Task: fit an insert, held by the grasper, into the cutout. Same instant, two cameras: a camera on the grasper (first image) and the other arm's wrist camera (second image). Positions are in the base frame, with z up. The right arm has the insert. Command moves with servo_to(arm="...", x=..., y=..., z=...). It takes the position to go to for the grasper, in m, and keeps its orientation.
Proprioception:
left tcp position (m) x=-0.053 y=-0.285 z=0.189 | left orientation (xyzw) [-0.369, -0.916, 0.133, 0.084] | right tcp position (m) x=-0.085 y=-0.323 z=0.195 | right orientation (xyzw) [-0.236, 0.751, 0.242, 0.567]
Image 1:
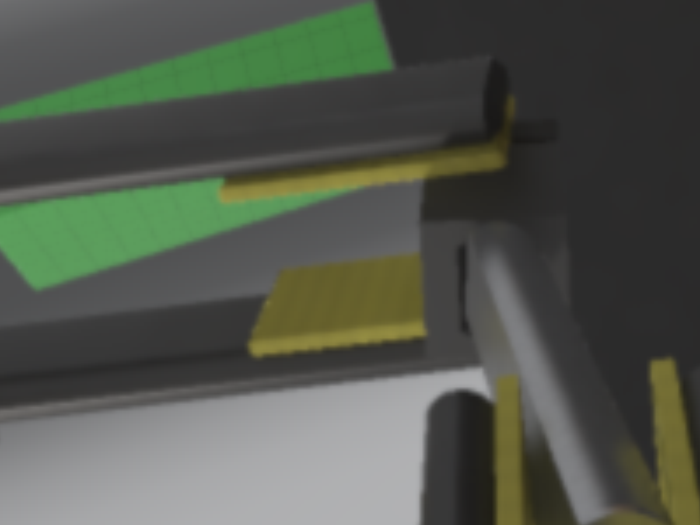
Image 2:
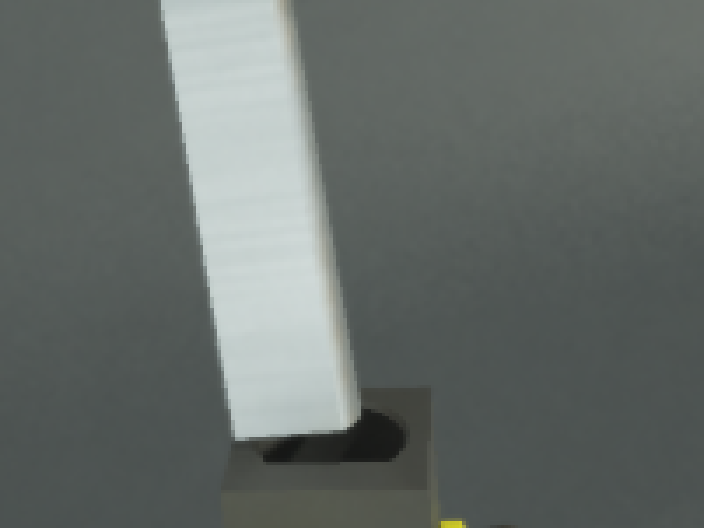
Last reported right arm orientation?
[-0.236, 0.751, 0.242, 0.567]
